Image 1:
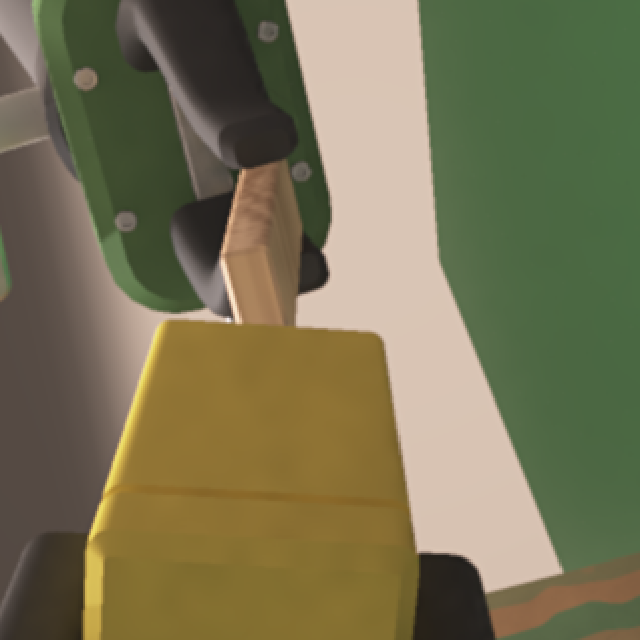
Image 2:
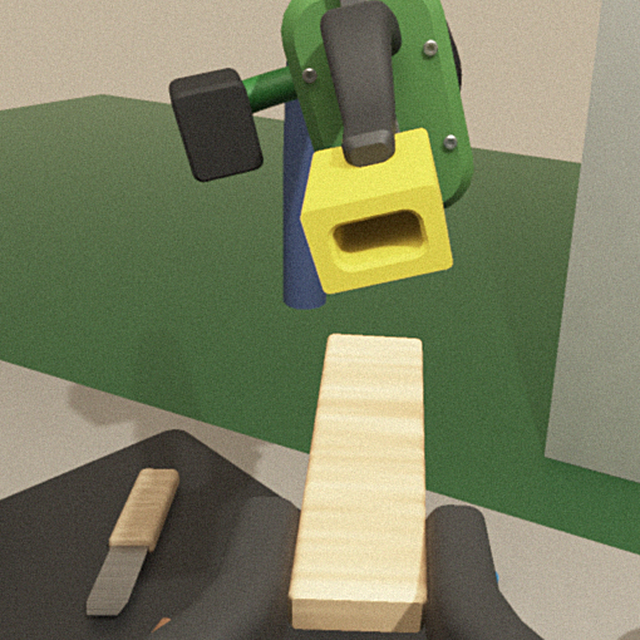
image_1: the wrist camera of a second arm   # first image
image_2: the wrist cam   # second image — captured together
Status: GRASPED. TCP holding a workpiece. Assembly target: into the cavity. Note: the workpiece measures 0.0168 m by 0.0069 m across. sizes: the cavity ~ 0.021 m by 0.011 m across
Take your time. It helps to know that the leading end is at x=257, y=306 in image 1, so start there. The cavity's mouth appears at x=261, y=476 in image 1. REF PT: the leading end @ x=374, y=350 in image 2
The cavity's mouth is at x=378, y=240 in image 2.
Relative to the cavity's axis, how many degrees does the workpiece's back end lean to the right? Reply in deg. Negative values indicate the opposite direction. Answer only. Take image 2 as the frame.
-2
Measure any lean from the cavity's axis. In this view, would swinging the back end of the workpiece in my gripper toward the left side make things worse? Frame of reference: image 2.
Yes
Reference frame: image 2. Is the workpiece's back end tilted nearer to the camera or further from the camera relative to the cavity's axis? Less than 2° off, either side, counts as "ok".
ok
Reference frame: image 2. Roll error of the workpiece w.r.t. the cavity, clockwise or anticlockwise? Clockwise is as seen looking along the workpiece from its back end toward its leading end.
Clockwise
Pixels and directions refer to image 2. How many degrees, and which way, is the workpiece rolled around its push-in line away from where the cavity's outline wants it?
17° clockwise.
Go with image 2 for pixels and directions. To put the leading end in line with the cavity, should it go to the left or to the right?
Right
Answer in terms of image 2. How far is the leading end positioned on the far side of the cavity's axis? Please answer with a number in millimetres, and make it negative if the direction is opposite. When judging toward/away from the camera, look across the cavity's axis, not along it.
-2
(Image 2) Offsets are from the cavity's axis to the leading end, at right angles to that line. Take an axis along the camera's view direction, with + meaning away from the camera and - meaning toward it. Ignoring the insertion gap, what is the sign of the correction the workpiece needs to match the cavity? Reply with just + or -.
+
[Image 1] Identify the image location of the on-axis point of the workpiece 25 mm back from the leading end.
x=266, y=247
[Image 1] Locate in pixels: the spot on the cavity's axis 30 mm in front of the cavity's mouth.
x=270, y=363
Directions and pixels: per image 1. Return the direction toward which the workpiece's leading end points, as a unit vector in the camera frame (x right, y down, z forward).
[0.02, 0.30, -0.95]
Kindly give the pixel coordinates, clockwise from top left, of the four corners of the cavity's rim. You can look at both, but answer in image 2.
x=328, y=229, x=416, y=210, x=426, y=251, x=341, y=270
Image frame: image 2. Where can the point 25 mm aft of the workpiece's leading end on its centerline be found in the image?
x=368, y=442
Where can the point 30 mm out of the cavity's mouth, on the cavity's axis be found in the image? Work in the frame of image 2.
x=378, y=304
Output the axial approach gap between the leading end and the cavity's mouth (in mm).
50
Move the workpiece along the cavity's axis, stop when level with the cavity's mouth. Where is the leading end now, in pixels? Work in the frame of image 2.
x=375, y=232
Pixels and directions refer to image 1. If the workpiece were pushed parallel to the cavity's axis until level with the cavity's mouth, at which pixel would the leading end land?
x=237, y=474
